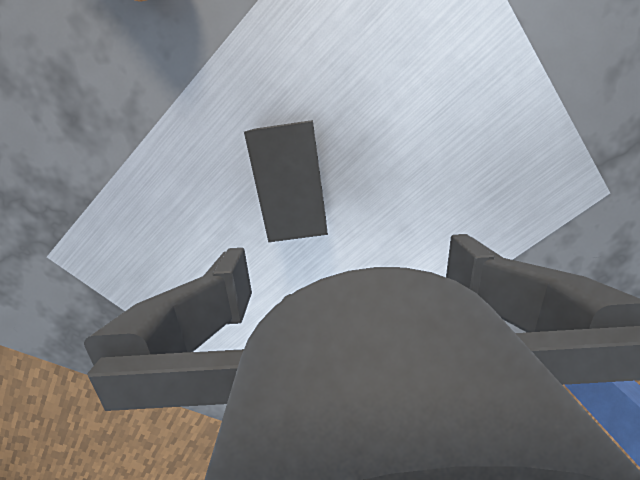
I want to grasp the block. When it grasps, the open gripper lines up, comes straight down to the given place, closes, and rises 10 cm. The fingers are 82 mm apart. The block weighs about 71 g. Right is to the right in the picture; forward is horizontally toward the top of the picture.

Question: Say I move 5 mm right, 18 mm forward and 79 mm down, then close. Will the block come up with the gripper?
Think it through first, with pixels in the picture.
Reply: Open fingertips: (278, 184) and (408, 176)
Their height above the table: 16 mm
Way in: a finger hits the block at (267, 208).
Answer: No.
